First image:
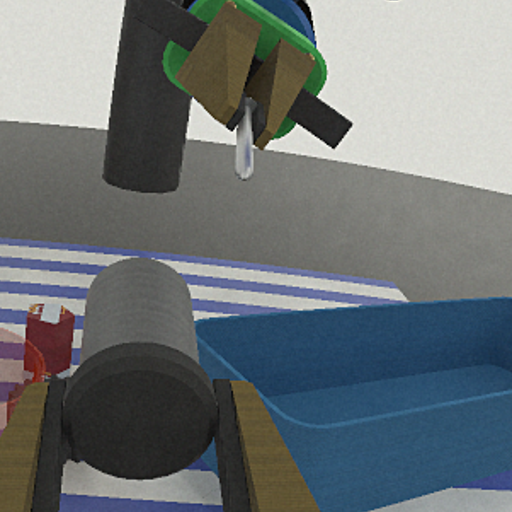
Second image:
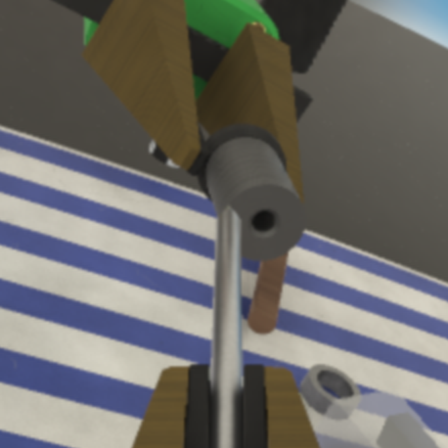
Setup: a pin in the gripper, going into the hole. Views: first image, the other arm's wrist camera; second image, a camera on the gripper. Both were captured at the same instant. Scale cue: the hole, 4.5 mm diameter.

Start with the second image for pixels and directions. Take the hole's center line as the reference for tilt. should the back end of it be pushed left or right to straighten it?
right

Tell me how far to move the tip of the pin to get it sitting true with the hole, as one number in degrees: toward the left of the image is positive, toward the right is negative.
8°

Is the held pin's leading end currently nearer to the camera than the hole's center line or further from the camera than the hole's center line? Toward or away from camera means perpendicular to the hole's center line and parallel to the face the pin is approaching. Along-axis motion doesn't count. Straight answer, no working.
Nearer

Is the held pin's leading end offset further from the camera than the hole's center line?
No

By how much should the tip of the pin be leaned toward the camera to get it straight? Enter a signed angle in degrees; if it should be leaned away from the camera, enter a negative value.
3°

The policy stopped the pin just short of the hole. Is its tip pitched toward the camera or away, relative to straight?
Its tip is pitched away from the camera.
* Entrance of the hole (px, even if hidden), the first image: (138, 305)
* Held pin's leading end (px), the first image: (244, 179)
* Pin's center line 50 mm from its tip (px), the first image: (244, 124)
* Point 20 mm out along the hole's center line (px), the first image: (138, 248)
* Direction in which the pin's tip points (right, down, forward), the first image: [-0.11, 0.53, -0.84]
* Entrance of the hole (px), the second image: (264, 223)
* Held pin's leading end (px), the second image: (228, 207)
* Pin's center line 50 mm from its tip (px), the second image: (226, 410)
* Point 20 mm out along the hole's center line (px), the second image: (285, 274)
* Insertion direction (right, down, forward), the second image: [-0.17, -0.60, 0.78]
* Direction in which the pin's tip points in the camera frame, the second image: [-0.02, -0.61, 0.79]
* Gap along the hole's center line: 30.0 mm
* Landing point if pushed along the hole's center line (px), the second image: (203, 136)
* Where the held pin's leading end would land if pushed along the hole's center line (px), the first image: (268, 250)

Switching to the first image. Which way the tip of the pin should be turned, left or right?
It should be turned to the right.

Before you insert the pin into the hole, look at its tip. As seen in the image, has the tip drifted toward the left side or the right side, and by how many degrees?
The left side, 6 degrees
